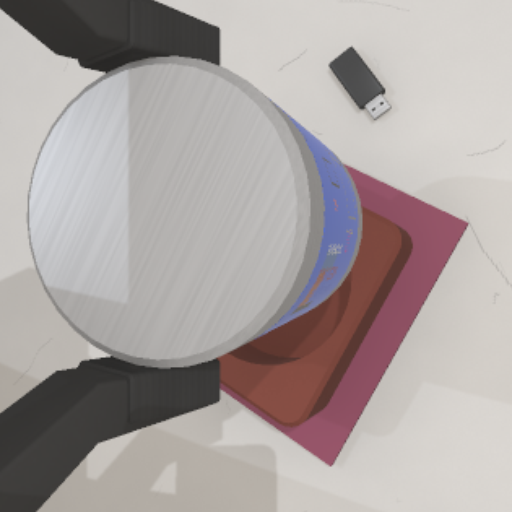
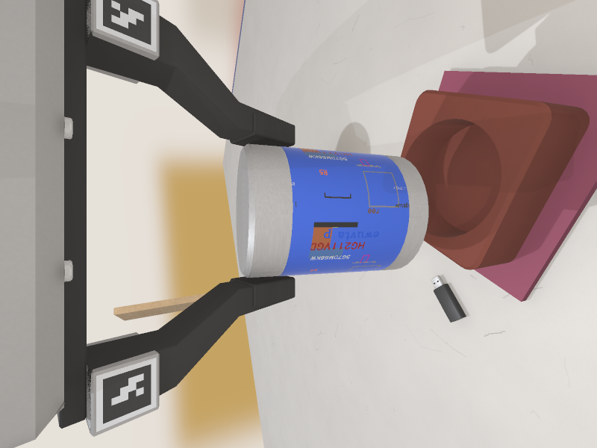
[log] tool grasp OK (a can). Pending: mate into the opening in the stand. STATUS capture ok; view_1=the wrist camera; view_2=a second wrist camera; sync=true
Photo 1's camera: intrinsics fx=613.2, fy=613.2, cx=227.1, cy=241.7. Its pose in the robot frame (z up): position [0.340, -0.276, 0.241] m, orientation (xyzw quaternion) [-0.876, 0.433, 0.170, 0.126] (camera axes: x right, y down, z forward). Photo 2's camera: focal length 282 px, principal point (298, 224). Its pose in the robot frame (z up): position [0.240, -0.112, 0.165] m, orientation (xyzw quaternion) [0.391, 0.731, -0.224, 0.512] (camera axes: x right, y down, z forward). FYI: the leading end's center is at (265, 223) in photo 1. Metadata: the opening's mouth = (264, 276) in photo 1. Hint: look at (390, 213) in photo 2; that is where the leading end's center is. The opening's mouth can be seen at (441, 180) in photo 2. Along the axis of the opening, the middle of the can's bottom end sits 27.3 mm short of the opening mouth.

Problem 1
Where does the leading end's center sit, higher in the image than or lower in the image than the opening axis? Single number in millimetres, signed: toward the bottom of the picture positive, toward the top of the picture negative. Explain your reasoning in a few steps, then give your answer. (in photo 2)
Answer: Leading end at (390, 213), opening at (441, 180)
Gap along the axis ≈ 27.3 mm
Pushed straight in, it lands at (428, 210)
Its miss has a component of 29.8 px toward the bottom of the picture
Scale that way ≈ 1.78 px/mm
Offset = 29.8 / 1.78 = 16.7 mm
Answer: 16.7

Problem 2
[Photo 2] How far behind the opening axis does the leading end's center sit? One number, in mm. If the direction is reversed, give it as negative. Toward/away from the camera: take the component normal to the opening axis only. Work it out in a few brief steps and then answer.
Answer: Photo 2: leading end at (390, 213), opening at (441, 180)
Photo 1: leading end at (265, 223), opening at (264, 276)
Let g be the gap along the axis, d the offset away from photo 2's camera, and s the offset downward in photo 2
s ≈ 16.8 mm
In photo 2 it looks 23.9 mm out along the axis: 0.66 g + 0.75 d - 0.06 s = 23.9
In photo 1 it looks 0.7 mm out along the axis: 0.35 g - 0.94 d - 0.02 s = 0.7
Solving: g = 27.4 mm, d = 9.1 mm
Answer: 9.1

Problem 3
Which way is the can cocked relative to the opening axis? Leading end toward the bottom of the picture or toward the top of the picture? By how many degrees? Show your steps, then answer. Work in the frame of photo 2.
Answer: Leading end at (390, 213)
50 mm back along its center line: (303, 212)
If it were straight, that would be at (307, 219)
The difference has a component of 7.0 px toward the top of the picture
At about 2.05 px/mm, that's 7.0 / 2.05 = 3.4 mm
Its rear end leans asin(3.4 / 50) = 4° that way, so its leading end points toward the bottom of the picture
Answer: 4° down

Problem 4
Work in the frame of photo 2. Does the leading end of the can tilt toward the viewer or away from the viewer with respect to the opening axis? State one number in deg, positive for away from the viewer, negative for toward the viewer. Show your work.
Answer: Leading end at (390, 213)
50 mm back along its center line: (303, 212)
If it were straight, that would be at (307, 219)
The difference has a component of 3.7 px away from the viewer
At about 0.83 px/mm, that's 3.7 / 0.83 = 4.5 mm
Its rear end leans asin(4.5 / 50) = 5° that way, so its leading end points toward the viewer
Answer: -5
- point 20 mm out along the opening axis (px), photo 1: (243, 275)
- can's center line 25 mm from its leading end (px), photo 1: (241, 221)
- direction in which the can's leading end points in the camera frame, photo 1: [0.33, 0.00, 0.94]
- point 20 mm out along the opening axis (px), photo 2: (413, 180)
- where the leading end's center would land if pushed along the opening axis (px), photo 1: (292, 231)

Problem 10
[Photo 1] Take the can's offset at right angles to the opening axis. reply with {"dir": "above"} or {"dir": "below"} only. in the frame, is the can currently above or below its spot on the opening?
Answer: {"dir": "above"}
